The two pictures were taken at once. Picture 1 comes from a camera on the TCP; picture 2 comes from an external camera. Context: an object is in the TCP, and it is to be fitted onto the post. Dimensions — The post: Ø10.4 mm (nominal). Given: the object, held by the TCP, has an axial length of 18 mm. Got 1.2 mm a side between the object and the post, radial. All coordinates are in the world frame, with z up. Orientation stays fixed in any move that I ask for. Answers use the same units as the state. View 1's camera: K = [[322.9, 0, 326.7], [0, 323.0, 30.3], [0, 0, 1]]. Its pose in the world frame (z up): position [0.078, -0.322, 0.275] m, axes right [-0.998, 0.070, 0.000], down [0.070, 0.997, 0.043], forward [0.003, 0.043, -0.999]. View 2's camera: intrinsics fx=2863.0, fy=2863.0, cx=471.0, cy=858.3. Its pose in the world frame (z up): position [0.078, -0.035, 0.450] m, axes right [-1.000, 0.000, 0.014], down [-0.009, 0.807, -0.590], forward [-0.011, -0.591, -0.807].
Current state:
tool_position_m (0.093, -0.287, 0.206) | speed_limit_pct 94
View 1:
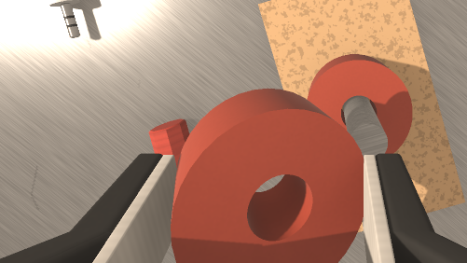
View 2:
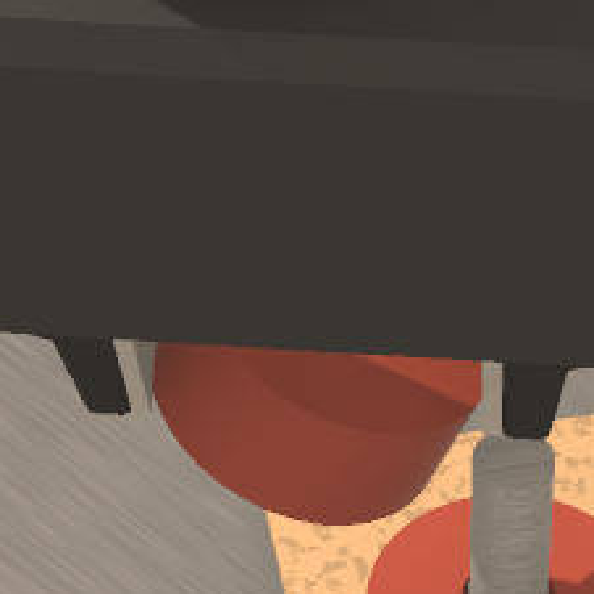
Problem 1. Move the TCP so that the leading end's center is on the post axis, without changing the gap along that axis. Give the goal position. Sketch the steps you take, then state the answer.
Now at (0.093, -0.287, 0.206)
Move by (-0.027, 0.000, 0.000)
x: 0.093 - 0.027 = 0.066
y: -0.287 + 0.000 = -0.287
z: 0.206 + 0.000 = 0.206
=> (0.066, -0.287, 0.206)
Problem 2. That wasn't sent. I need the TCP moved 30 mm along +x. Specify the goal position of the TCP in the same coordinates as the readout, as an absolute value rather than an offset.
(0.123, -0.287, 0.206)
